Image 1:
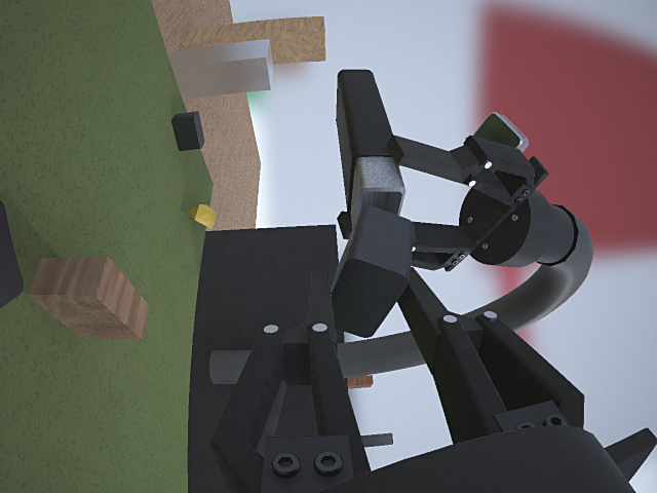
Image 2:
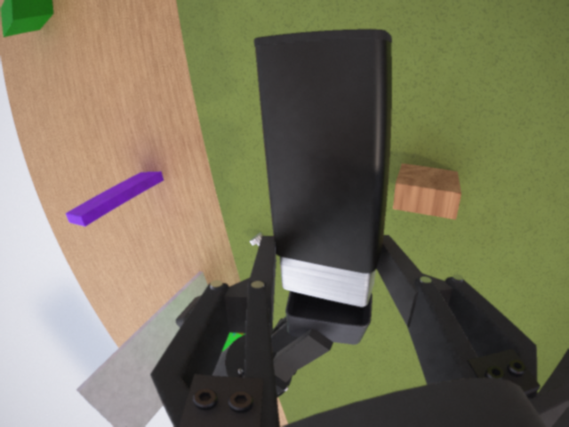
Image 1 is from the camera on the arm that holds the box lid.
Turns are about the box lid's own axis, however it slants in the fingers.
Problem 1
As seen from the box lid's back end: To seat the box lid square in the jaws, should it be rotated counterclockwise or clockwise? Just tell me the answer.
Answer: Counterclockwise
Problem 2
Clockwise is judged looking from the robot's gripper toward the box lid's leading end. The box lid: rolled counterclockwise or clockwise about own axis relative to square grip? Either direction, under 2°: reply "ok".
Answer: Clockwise
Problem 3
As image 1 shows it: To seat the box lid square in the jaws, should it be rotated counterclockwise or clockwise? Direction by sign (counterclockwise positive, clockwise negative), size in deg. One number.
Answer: 13.2
